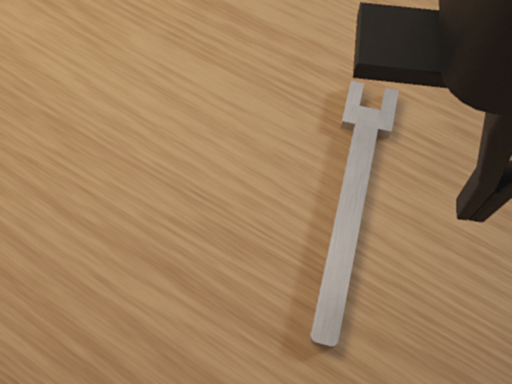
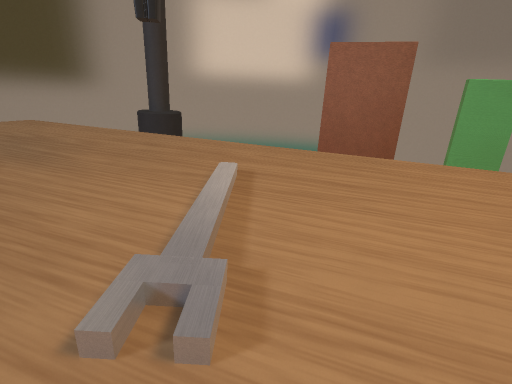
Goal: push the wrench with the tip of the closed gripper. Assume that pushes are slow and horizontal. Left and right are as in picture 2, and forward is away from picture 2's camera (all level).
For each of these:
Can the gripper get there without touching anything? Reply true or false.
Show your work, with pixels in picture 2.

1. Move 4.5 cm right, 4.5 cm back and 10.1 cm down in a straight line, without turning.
Path of the gripper's tip: (148, 20) to (215, 214)
Height above the table: 10.3 cm to 0.2 cm
After 11.2 cm, a finger hits the wrench at (211, 205).
Answer: false
